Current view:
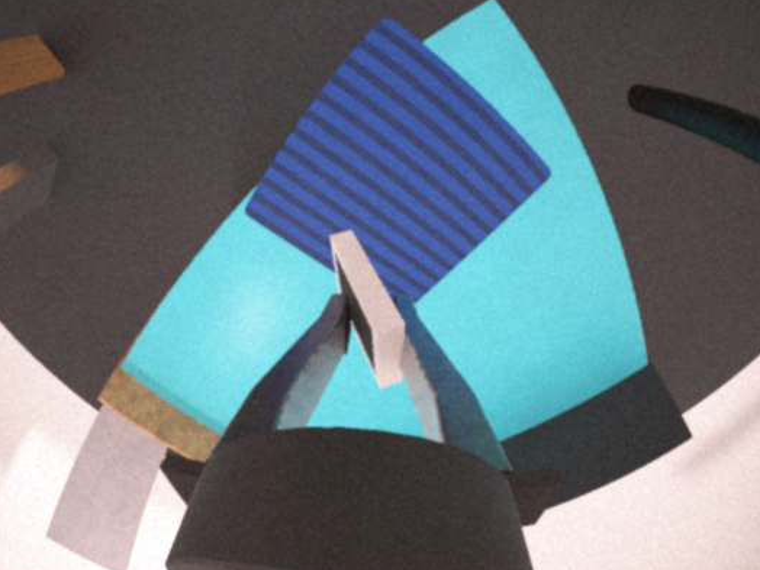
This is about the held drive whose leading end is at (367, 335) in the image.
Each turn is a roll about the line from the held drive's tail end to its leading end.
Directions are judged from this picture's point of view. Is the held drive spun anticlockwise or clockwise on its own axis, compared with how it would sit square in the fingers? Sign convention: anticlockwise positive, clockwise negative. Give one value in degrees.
23.0
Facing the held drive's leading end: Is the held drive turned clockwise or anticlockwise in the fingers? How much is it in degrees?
23.0° clockwise
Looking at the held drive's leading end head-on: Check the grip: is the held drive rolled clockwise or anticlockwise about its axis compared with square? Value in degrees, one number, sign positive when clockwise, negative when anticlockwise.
23.0
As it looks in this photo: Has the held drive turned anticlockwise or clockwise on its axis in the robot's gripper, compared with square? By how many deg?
23.0° anticlockwise
